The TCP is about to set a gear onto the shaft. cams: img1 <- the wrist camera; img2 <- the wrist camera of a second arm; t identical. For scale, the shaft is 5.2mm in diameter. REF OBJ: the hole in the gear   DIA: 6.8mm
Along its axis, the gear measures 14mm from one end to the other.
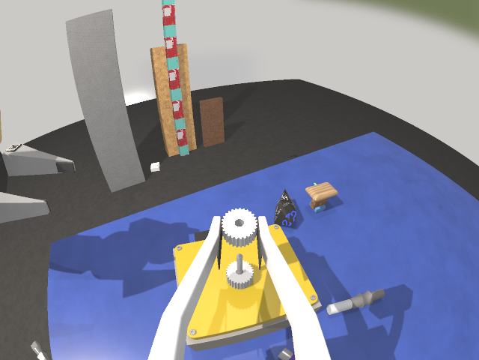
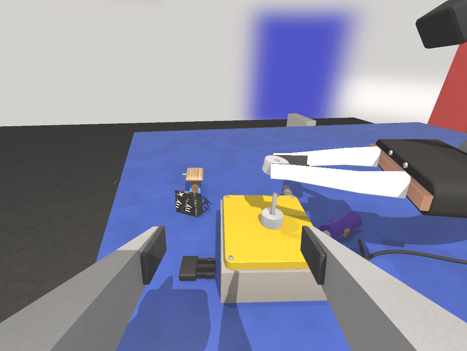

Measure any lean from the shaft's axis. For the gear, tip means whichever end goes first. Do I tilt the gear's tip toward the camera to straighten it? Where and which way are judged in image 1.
Yes.
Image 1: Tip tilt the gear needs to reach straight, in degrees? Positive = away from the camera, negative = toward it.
-9°
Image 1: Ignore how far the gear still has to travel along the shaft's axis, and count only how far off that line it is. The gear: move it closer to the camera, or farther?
Closer
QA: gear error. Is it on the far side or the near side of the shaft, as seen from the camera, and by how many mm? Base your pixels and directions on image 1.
Far side, 4.8 mm
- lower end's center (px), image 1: [239, 232]
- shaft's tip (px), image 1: [239, 256]
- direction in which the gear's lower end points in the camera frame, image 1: [0.01, 0.69, 0.72]
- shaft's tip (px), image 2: [275, 193]
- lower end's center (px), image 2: [273, 171]
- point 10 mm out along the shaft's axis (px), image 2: [276, 185]
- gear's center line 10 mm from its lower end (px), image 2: [276, 163]
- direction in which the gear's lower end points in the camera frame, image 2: [-0.19, 0.87, 0.46]
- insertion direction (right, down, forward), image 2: [-0.04, 0.90, 0.43]
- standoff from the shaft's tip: 26.1 mm
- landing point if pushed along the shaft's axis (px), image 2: [271, 192]
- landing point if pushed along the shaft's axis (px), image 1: [239, 251]
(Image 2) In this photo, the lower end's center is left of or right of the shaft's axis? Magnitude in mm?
4.8 mm left
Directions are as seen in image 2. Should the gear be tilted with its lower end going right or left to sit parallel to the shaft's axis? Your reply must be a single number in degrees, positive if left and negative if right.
-9
